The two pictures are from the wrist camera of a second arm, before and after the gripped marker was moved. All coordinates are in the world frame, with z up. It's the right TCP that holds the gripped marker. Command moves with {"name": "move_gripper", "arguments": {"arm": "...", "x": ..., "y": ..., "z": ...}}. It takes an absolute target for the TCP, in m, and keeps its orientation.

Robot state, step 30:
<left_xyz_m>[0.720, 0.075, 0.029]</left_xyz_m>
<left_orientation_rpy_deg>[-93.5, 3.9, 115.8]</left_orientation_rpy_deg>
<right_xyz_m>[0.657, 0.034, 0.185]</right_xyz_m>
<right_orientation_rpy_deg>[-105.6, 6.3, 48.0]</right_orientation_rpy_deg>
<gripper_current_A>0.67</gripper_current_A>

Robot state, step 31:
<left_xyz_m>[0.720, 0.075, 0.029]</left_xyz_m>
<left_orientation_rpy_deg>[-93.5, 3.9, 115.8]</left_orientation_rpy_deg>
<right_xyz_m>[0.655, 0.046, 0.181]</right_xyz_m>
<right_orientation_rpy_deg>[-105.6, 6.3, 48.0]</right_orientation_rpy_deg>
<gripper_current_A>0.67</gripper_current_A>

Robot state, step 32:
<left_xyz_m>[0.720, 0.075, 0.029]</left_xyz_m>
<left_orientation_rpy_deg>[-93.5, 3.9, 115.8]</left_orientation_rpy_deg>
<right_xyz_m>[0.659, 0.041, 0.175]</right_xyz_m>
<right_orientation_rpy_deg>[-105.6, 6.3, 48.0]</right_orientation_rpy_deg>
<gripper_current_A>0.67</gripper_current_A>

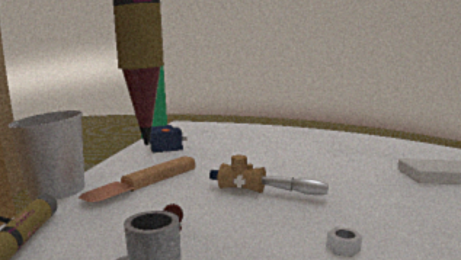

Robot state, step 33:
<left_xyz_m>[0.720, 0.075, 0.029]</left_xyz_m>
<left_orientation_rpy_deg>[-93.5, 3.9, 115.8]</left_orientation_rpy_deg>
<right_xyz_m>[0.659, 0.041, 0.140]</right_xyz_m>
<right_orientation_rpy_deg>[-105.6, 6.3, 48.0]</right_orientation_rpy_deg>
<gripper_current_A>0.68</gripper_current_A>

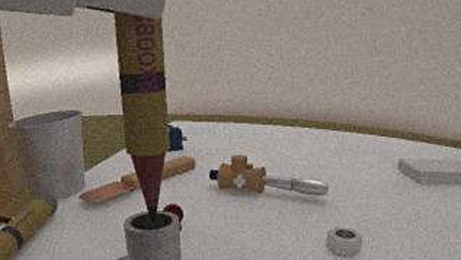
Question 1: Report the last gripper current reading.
0.68 A

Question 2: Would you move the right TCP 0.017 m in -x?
{"name": "move_gripper", "arguments": {"arm": "right", "x": 0.642, "y": 0.041, "z": 0.140}}

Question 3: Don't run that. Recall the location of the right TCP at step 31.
[0.655, 0.046, 0.181]
